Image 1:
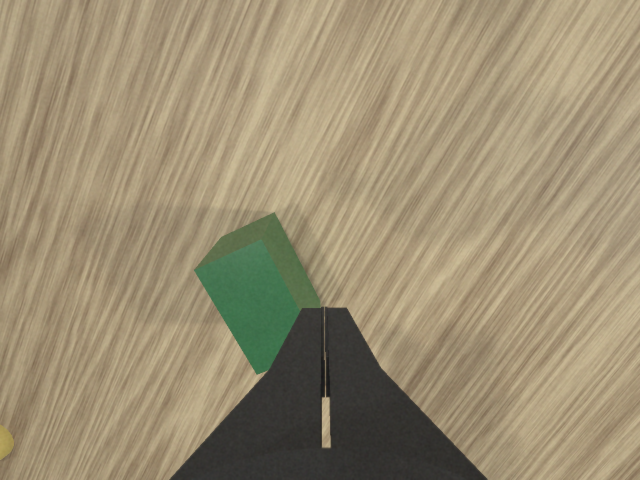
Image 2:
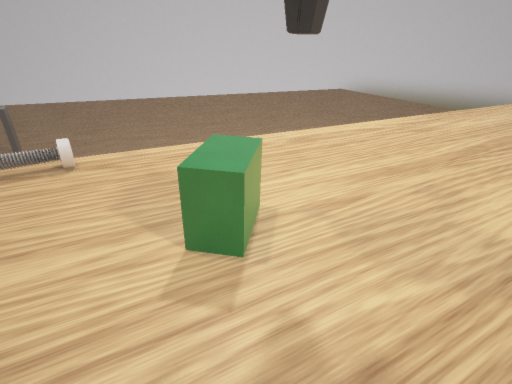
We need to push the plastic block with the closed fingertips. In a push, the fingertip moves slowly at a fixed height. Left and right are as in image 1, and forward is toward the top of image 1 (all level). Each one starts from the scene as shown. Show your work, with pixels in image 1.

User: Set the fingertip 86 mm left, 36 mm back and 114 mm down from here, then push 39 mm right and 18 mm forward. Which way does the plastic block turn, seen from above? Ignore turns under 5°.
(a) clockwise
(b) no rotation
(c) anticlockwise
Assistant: Center of mass: [266, 288]
Path: [188, 286] to [247, 259]
Looking along the push, its line passes 17 mm left of the center of mass.
Pushing on the left turns it clockwise.
Answer: a

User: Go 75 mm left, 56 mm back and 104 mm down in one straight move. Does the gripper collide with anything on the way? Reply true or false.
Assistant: Path of the gripper's tip: [324, 323] to [204, 320]
Height above the table: 129 mm to 25 mm
After 94 mm, a finger hits the plastic block at [229, 310].
Answer: true

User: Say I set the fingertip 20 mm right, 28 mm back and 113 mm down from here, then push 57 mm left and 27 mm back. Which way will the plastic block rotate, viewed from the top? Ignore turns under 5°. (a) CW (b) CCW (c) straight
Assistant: Center of mass: [266, 288]
Path: [354, 275] to [265, 313]
Looking along the push, its line passes 21 mm left of the center of mass.
Pushing on the left turns it clockwise.
Answer: a

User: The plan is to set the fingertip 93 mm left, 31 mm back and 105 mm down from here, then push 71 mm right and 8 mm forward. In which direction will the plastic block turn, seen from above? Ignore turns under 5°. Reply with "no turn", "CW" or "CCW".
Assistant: Center of mass: [266, 288]
Path: [172, 284] to [287, 272]
Looking along the push, its line passes 6 mm left of the center of mass.
Pushing on the left turns it clockwise.
Answer: CW

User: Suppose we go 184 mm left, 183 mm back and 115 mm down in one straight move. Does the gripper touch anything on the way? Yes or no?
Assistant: Path of the gripper's tip: [324, 323] to [78, 464]
Height above the table: 129 mm to 14 mm
Nothing is in the way.
Answer: No
